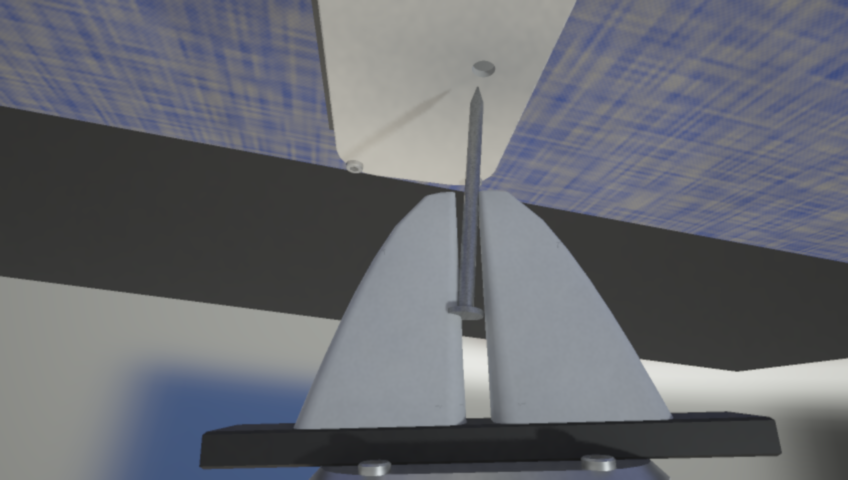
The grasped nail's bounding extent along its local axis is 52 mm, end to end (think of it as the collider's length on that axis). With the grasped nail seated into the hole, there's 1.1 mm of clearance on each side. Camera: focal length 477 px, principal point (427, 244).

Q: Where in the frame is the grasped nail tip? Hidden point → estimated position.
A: (477, 87)
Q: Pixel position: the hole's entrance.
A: (483, 69)
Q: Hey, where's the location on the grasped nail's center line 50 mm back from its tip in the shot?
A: (465, 303)
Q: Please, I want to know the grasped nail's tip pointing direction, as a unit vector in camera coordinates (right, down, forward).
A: [0.08, -0.93, 0.37]
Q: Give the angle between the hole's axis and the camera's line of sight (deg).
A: 48°
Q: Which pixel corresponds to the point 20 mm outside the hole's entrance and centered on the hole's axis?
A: (479, 144)
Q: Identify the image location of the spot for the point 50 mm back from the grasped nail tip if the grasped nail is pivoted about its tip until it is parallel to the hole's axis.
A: (465, 303)
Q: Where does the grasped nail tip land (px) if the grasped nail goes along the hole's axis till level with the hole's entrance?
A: (478, 71)
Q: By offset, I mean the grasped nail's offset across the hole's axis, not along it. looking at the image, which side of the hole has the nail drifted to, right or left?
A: left
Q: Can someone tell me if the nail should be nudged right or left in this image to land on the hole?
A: It should be nudged right.
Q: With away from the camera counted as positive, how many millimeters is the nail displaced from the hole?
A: 0.7 mm
